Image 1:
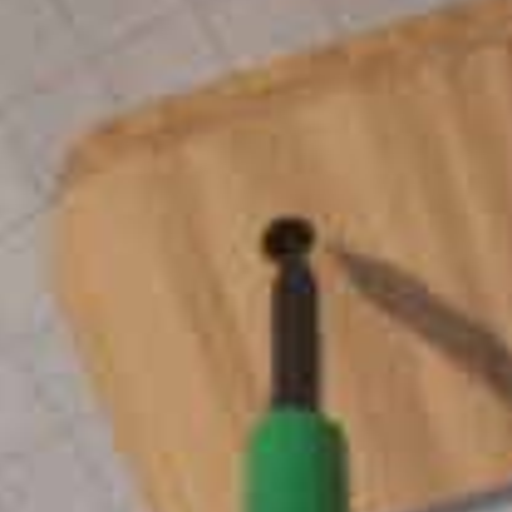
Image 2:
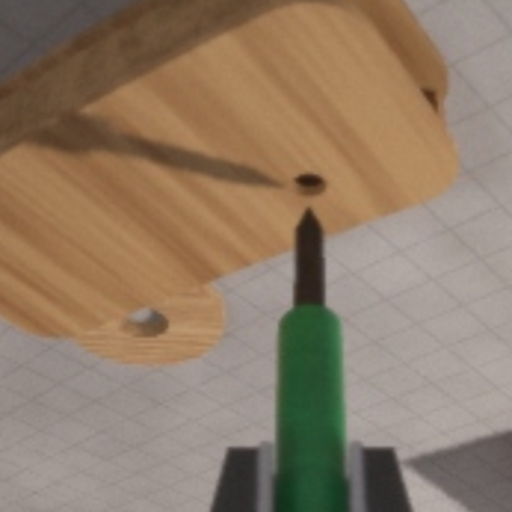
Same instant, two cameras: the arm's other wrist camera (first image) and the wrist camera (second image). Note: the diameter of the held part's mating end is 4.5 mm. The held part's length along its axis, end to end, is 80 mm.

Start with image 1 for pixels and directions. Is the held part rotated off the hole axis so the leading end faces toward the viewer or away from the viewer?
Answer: toward

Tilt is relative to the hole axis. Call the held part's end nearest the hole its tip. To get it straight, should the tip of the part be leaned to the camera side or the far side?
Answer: Lean it 14° to the far side.

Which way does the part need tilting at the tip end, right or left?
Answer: Left

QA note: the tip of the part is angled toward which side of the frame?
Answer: Right

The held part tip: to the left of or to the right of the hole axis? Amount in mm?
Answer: 0 mm
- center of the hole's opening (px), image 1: (289, 242)
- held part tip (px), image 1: (295, 246)
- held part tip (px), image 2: (308, 208)
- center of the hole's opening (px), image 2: (309, 185)
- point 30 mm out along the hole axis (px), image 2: (308, 342)
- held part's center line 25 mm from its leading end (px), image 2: (309, 308)
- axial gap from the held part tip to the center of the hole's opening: 4 mm
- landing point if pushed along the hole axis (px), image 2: (309, 189)
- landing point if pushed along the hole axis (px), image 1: (292, 232)
